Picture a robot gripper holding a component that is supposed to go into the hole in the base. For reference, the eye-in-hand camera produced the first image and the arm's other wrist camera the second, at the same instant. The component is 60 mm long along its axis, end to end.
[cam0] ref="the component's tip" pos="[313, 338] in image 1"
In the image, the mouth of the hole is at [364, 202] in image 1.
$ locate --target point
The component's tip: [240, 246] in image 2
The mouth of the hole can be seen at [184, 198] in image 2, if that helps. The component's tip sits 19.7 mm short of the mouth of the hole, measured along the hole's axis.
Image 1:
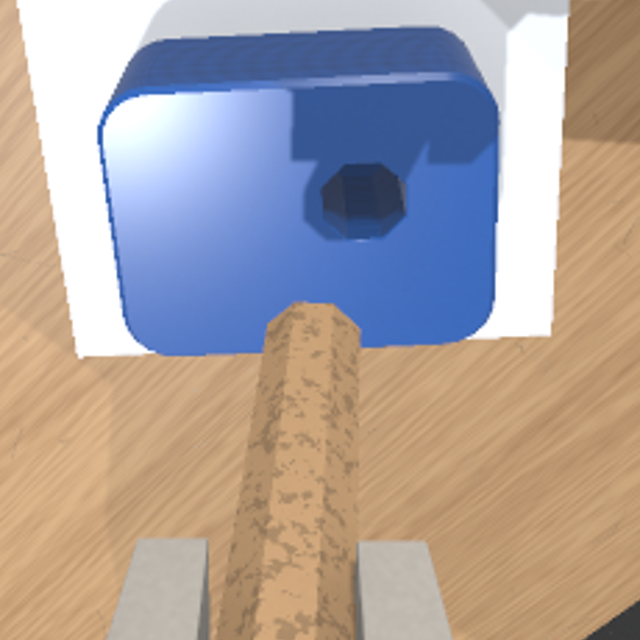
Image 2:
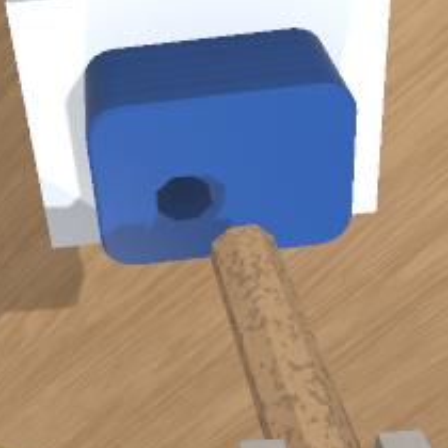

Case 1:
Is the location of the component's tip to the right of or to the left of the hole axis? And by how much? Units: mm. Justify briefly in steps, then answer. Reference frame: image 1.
Tip at [313, 338], hole at [364, 202]
Gap along the axis ≈ 19.7 mm
Pushed straight in, it lands at [311, 252]
Its miss has a component of 56.6 px to the left
Scale that way ≈ 7.71 px/mm
Offset = 56.6 / 7.71 = 7.3 mm
=> left, 7.3 mm

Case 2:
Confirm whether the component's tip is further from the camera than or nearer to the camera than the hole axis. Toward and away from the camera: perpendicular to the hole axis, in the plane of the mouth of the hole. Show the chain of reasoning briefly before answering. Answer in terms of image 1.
Image 1: tip at [313, 338], hole at [364, 202]
Image 2: tip at [240, 246], hole at [184, 198]
Let g be the gap along the axis, d the offset away from image 1's camera, and s the offset to the right in image 1
s ≈ -7.3 mm
In image 1 it looks 14.3 mm out along the axis: 0.45 g + 0.89 d + 0.06 s = 14.3
In image 2 it looks 8.9 mm out along the axis: 0.68 g - 0.73 d - 0.04 s = 8.9
Solving: g = 19.7 mm, d = 6.6 mm
=> further

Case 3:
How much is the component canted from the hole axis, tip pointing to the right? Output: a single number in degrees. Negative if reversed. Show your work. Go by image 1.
Tip at [313, 338]
30 mm back along its center line: [295, 544]
If it were straight, that would be at [318, 543]
The difference has a component of 22.8 px to the left
At about 11.87 px/mm, that's 22.8 / 11.87 = 1.9 mm
Its back end leans asin(1.9 / 30) = 4° that way, so its tip points to the right
=> 4
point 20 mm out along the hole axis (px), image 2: [200, 281]
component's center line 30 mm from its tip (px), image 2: [302, 419]
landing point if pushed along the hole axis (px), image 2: [219, 167]

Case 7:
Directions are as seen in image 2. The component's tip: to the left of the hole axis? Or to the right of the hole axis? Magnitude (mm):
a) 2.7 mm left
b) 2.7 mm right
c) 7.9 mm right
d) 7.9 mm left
c
